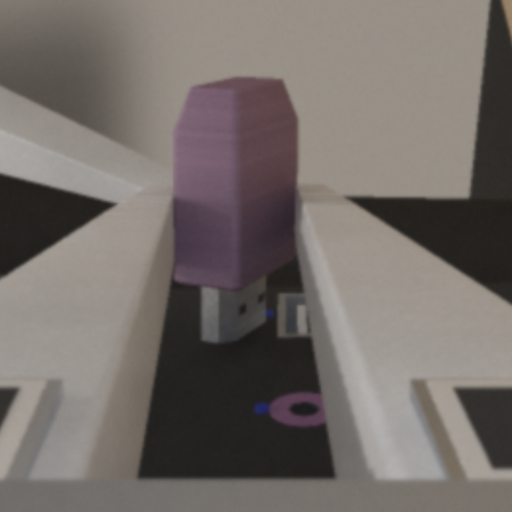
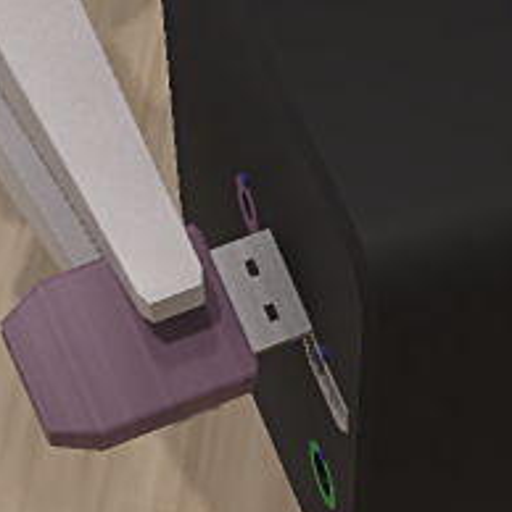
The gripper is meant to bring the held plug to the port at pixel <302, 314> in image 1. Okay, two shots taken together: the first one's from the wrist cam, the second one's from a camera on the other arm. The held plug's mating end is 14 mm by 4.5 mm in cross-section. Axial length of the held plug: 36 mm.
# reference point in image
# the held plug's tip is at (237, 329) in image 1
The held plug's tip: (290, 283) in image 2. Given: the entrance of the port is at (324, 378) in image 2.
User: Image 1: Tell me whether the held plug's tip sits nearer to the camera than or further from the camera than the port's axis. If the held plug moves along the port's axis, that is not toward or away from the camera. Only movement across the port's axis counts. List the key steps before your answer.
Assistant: Image 1: tip at (237, 329), port at (302, 314)
Image 2: tip at (290, 283), port at (324, 378)
Let g be the gap along the axis, d the offset away from image 1's camera, and s the offset to the right in image 1
s ≈ -9.6 mm
In image 1 it looks -2.1 mm out along the axis: 0.92 g + 0.39 d + 0.01 s = -2.1
In image 2 it looks -12.7 mm across the axis (down is positive): 0.81 d + 0.59 s = -12.7
Solving: g = 1.5 mm, d = -8.7 mm
=> Nearer
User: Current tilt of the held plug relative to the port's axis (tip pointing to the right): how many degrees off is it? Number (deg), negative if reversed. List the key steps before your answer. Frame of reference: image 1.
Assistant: Tip at (237, 329)
30 mm back along its center line: (237, 126)
If it were straight, that would be at (230, 130)
The difference has a component of 7.2 px to the right
At about 7.12 px/mm, that's 7.2 / 7.12 = 1.0 mm
Its tail end leans asin(1.0 / 30) = 2° that way, so its tip points to the left
=> -2
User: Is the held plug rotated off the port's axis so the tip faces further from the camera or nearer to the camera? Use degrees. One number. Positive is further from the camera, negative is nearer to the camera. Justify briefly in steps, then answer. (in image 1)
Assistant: If it were straight, the held plug would be seen about 66° from end-on
It's seen about 71° from end-on
Its tail end leans 71 - 66 = 5° further from the camera, so its tip points nearer to the camera
=> -5
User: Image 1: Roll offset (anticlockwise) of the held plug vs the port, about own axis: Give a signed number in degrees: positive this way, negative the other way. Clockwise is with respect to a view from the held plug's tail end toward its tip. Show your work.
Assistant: Across its tip, its midline runs from (224, 327) to (251, 332)
Matched to the port, that would run from (222, 329) to (253, 330)
So it's rolled about 24° clockwise
=> -24
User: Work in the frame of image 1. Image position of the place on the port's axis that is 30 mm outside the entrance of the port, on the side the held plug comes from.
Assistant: (297, 124)
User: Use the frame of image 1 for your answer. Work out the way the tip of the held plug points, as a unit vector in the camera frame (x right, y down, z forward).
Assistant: [0.00, 0.99, 0.17]
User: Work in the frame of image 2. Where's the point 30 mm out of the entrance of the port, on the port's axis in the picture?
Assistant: (104, 442)
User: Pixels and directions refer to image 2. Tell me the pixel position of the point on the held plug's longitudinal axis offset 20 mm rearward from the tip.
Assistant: (145, 339)
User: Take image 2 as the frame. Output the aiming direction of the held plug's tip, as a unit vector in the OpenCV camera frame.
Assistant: [0.90, -0.39, 0.17]
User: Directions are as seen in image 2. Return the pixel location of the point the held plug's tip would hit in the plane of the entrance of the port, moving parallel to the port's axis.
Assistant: (301, 280)
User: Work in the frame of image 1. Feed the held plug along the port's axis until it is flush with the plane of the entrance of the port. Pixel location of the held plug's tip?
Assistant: (238, 339)
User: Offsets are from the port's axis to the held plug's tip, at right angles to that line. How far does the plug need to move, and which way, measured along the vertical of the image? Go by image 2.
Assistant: 12.8 mm toward the bottom
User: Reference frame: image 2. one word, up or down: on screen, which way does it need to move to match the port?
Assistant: down
